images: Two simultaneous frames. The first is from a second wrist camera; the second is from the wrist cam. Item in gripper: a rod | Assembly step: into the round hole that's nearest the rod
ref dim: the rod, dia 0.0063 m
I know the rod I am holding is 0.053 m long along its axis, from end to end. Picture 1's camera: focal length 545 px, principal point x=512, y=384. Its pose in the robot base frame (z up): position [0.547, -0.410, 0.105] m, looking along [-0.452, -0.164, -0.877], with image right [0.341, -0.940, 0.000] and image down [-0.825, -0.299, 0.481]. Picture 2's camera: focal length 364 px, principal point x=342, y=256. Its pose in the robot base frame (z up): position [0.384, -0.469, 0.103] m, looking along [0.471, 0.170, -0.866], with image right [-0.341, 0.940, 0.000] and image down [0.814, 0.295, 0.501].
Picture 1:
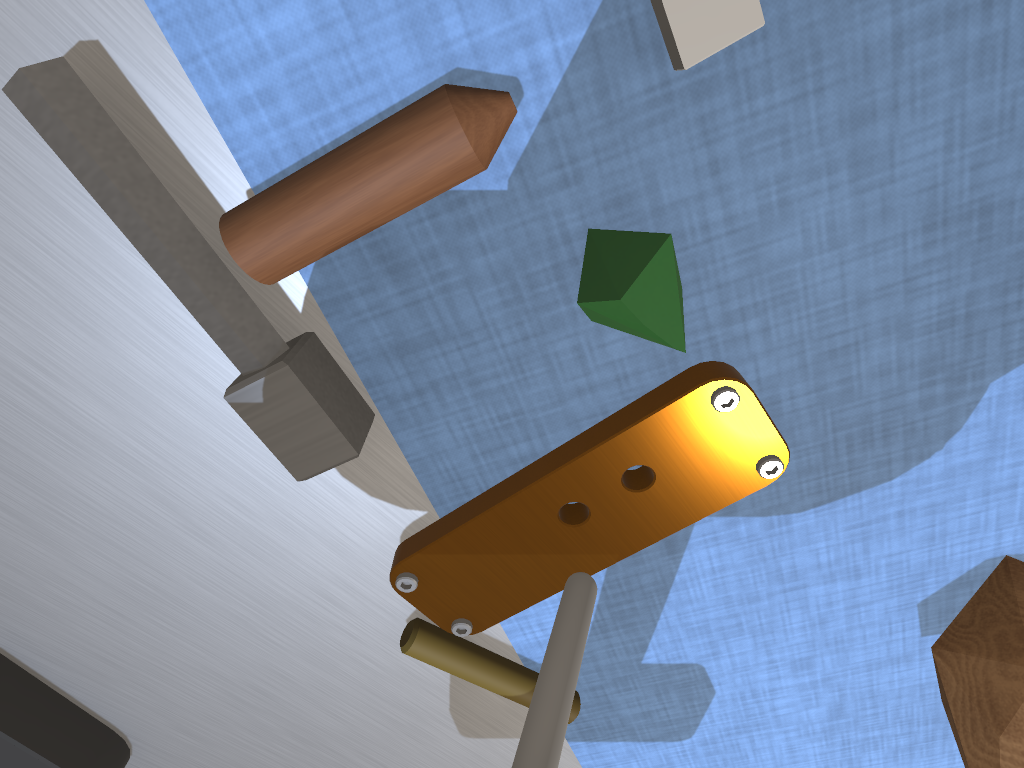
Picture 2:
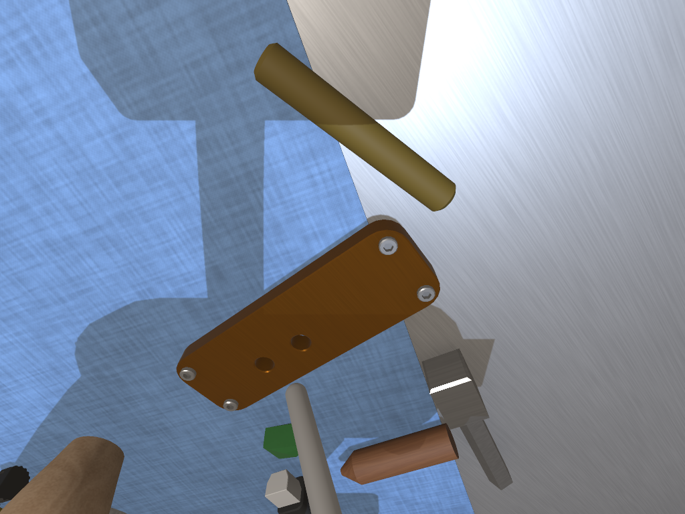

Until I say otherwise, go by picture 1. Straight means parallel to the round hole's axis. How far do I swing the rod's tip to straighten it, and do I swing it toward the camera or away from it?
3.3°, toward the camera
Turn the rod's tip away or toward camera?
toward
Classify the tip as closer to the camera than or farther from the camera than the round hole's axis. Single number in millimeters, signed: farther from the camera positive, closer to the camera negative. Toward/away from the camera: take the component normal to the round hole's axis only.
0.0
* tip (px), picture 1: x=584, y=577
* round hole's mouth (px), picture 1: x=574, y=514
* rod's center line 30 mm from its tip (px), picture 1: x=545, y=725
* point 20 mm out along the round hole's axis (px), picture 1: x=584, y=585
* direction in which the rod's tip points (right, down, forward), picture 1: [0.30, -0.45, 0.84]
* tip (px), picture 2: x=294, y=386
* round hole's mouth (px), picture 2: x=300, y=343
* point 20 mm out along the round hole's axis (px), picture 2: x=293, y=391
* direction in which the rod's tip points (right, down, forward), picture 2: [-0.30, -0.48, 0.82]
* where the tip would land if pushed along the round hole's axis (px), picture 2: x=300, y=343
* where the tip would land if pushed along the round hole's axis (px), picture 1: x=574, y=514
